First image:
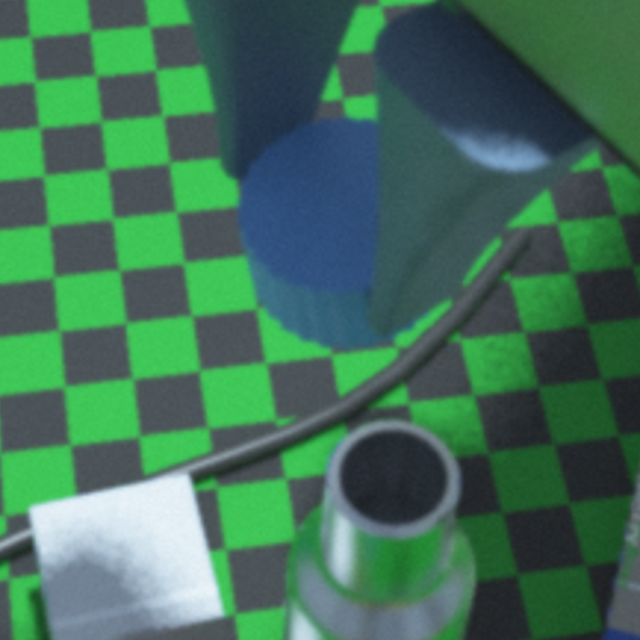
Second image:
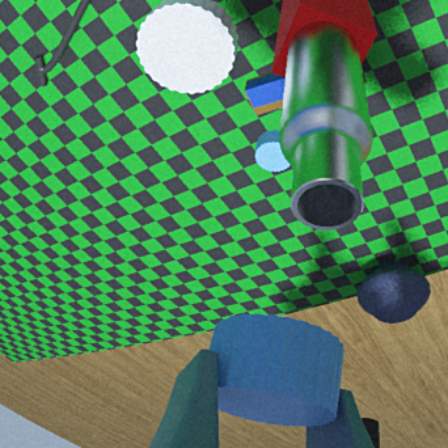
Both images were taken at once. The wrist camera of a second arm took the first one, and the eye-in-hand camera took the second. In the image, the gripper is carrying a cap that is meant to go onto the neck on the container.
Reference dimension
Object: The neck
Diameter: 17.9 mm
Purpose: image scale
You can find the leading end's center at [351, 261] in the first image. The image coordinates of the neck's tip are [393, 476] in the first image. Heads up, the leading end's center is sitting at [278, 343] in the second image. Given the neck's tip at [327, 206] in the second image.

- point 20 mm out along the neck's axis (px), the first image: [403, 396]
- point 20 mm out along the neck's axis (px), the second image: [327, 271]
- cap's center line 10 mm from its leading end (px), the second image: [269, 393]
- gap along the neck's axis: 40 mm
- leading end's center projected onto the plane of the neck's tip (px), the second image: [289, 194]
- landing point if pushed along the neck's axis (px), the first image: [336, 434]

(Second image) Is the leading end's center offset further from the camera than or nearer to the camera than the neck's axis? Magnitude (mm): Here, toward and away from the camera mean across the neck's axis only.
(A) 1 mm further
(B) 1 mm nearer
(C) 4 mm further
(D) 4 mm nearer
D

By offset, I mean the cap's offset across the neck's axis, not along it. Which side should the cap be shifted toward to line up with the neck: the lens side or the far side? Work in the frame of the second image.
the far side

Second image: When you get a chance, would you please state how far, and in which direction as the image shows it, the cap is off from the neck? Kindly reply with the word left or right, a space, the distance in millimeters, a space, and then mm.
left 9 mm

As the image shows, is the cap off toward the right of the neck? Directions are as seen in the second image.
No

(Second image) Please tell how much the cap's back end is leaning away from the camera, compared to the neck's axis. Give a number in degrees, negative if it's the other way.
6.6

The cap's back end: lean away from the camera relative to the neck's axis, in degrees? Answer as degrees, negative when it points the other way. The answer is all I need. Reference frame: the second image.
6.6

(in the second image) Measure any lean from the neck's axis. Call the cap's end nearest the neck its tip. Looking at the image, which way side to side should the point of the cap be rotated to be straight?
Left

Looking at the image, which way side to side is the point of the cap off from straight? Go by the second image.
Right

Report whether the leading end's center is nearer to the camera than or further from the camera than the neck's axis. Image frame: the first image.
further
